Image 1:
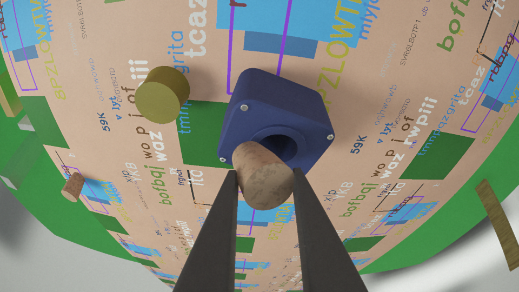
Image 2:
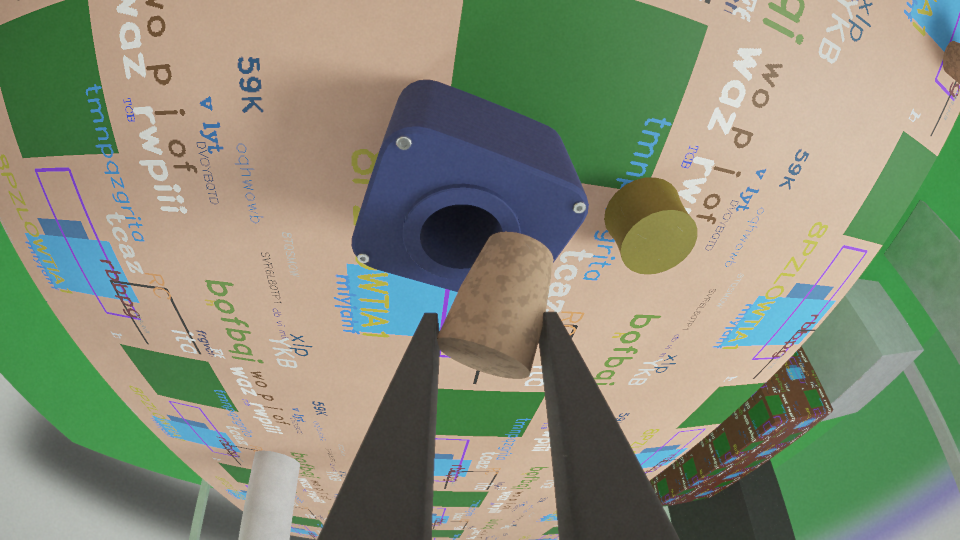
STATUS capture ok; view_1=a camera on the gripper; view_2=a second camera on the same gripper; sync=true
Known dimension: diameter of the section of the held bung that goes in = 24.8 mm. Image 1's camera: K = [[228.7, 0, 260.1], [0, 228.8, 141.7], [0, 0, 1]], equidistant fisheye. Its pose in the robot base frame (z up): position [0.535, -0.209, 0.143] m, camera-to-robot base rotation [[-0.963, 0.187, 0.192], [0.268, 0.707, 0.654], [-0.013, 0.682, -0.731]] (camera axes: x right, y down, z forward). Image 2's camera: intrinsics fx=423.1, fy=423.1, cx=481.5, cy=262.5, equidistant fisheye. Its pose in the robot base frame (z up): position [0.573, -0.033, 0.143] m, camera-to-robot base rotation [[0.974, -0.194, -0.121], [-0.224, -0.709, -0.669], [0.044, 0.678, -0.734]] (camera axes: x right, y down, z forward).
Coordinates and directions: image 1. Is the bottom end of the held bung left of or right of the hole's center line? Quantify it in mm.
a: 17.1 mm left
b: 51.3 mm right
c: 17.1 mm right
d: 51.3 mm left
a

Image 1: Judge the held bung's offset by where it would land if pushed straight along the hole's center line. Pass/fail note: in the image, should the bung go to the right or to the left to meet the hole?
To the right

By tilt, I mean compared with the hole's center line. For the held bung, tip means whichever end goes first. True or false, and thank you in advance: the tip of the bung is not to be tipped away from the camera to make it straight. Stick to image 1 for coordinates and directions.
True

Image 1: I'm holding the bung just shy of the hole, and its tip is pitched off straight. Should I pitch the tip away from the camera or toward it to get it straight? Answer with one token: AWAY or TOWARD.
TOWARD

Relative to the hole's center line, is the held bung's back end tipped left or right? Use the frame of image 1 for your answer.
Right

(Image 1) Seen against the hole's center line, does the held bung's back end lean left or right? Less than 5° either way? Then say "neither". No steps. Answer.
Right
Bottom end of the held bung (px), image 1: [248, 157]
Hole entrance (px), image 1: [277, 149]
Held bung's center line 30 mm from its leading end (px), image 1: [267, 183]
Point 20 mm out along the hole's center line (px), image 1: [278, 175]
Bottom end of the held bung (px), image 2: [519, 252]
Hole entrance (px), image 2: [461, 238]
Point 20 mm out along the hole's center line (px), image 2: [462, 286]
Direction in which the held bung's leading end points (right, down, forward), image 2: [0.33, -0.83, 0.45]
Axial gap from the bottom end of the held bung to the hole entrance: 6.3 mm
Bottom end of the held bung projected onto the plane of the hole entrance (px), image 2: [517, 239]
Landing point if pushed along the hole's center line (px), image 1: [249, 149]
